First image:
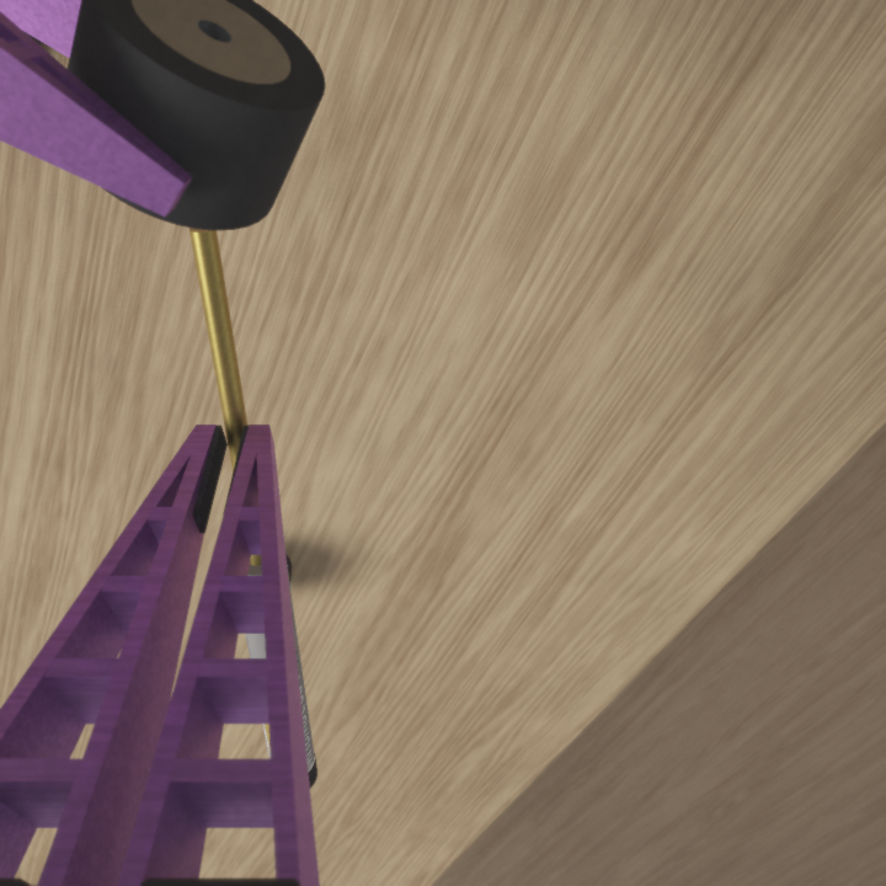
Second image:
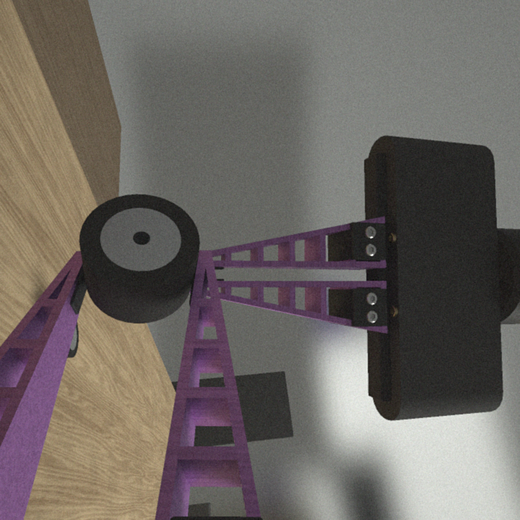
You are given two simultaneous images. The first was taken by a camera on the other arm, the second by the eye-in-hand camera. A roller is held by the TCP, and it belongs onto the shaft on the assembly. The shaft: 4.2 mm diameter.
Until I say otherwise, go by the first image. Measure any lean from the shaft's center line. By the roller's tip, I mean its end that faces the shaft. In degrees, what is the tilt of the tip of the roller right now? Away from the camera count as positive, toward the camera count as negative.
+24°

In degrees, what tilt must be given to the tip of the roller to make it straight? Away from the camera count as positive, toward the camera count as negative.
-24°

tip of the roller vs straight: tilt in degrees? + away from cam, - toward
+24°

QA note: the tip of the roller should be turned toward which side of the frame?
Right

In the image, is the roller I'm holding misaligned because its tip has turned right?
No

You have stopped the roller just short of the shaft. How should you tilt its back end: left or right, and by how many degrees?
Left, 24°

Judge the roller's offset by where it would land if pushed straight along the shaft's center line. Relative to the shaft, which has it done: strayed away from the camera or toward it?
away

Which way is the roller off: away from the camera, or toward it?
away

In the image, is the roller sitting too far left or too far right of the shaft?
Left
